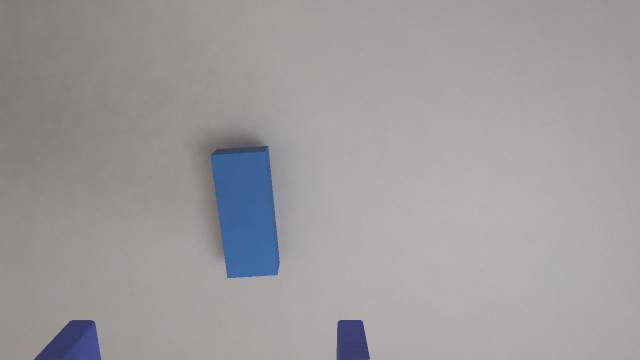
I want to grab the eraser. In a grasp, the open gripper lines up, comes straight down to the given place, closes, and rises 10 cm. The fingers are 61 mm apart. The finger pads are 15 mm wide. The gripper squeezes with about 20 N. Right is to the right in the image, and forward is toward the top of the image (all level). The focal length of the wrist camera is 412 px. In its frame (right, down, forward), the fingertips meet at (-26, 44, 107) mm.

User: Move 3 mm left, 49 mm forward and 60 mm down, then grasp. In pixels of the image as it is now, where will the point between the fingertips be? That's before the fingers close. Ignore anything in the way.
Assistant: (237, 127)

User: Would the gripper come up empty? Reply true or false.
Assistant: true

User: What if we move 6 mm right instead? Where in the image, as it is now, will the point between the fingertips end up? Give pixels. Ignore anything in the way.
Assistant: (240, 349)

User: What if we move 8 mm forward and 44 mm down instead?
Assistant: (244, 247)
